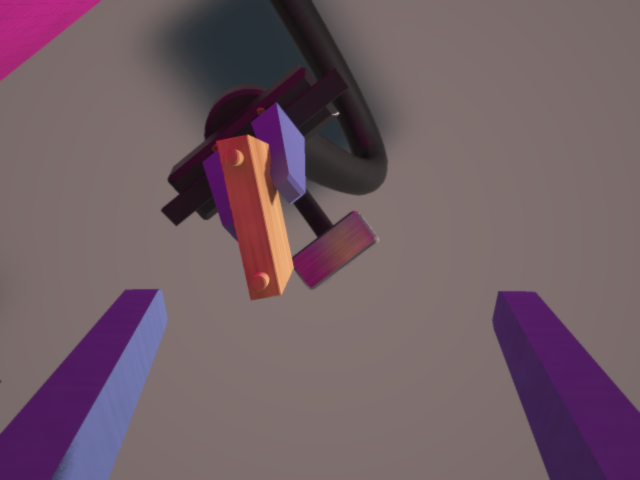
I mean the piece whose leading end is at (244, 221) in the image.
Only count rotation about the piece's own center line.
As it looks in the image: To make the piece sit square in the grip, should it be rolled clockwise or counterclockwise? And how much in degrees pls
Counterclockwise, 27°

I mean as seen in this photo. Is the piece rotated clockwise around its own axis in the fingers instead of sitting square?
Yes

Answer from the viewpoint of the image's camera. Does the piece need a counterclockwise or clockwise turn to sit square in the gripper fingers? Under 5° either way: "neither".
Counterclockwise

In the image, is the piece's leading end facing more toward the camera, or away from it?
Toward
